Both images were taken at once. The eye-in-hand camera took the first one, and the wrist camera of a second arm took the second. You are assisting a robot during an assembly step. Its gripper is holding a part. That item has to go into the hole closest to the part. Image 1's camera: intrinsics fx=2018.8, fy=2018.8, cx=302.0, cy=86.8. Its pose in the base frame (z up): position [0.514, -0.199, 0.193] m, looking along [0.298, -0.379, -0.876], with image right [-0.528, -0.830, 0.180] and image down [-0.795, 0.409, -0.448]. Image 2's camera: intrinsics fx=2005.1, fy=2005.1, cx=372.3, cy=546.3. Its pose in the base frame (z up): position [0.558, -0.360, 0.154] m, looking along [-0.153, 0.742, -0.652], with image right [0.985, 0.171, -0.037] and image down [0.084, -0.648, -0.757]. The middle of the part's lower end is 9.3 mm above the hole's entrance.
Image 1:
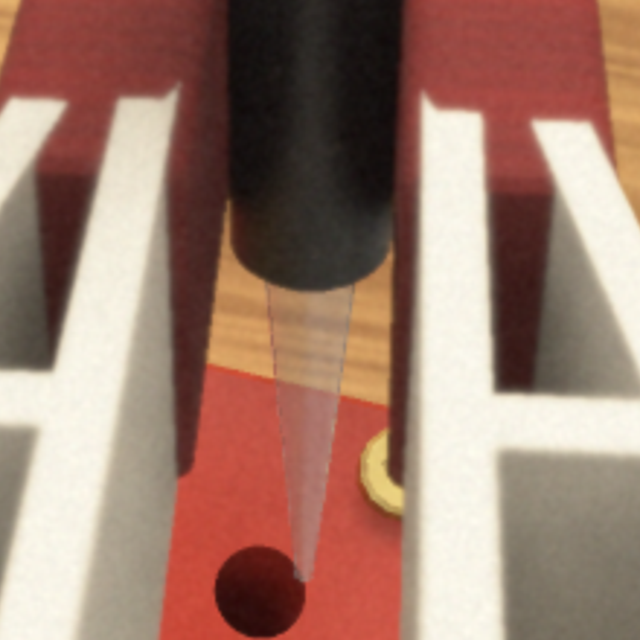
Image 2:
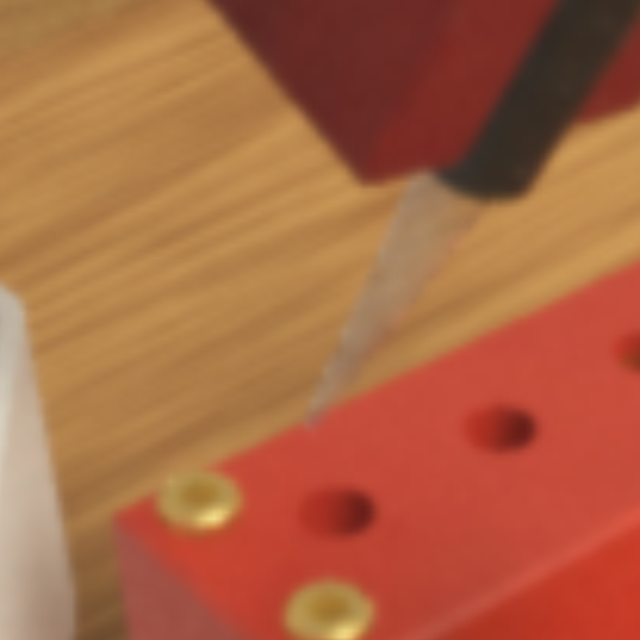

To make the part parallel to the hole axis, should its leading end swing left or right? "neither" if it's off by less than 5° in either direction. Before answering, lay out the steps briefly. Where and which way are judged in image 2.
Leading end at (309, 426)
30 mm back along its center line: (470, 156)
If it were straight, that would be at (284, 80)
The difference has a component of 179.1 px right
At about 14.56 px/mm, that's 179.1 / 14.56 = 12.3 mm
Its rear end leans asin(12.3 / 30) = 24° that way, so its leading end points left
Answer: right
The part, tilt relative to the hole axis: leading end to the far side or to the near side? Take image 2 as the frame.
far side
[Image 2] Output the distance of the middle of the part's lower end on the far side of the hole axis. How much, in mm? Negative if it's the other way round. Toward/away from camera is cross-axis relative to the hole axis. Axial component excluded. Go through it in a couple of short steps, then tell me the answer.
Image 2: leading end at (309, 426), hole at (336, 512)
Image 1: leading end at (304, 575), hole at (260, 591)
Let g be the gap along the axis, d the offset away from image 2's camera, and s the offset to the right in image 2
s ≈ -1.7 mm
In image 2 it looks 6.9 mm out along the axis: 0.77 g + 0.64 d = 6.9
In image 1 it looks 2.6 mm out along the axis: 0.27 g - 0.95 d + 0.16 s = 2.6
Solving: g = 9.3 mm, d = -0.4 mm
Answer: -0.4
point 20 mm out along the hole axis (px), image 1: (311, 519)
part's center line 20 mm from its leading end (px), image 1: (308, 364)
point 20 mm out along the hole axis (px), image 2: (323, 309)
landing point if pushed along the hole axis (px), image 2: (315, 516)
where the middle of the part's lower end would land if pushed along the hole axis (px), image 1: (280, 605)
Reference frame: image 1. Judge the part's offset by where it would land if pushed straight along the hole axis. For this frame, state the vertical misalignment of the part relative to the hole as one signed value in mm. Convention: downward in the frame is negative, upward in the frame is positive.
-0.9 mm
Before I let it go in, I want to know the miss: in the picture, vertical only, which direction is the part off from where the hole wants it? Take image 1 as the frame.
Down
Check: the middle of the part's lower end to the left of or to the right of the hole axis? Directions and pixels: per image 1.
right
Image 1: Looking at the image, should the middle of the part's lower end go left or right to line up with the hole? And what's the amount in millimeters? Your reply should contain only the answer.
left, 1.5 mm
